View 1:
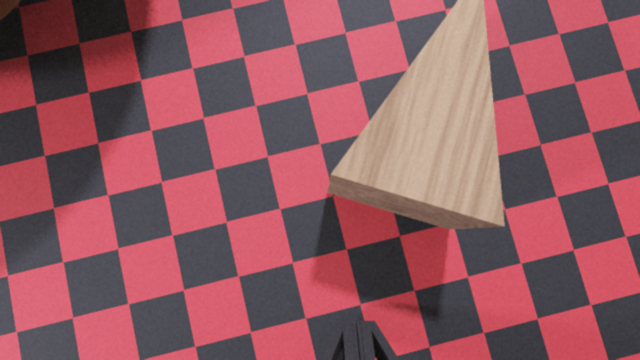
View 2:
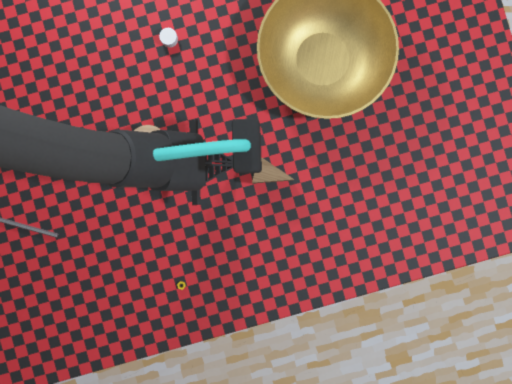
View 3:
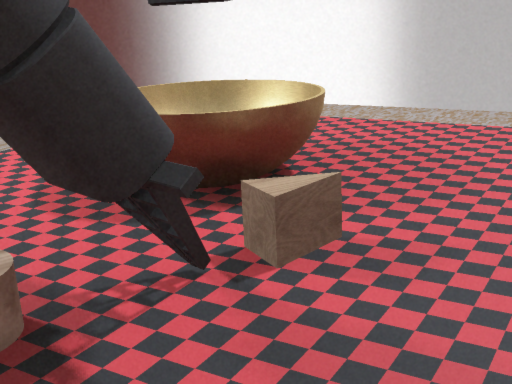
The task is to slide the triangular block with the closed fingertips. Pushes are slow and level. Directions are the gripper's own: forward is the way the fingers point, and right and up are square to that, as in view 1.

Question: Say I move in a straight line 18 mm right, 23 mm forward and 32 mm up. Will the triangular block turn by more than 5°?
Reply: Yes.

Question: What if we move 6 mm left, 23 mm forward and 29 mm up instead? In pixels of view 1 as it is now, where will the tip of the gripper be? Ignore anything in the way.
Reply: [330, 189]
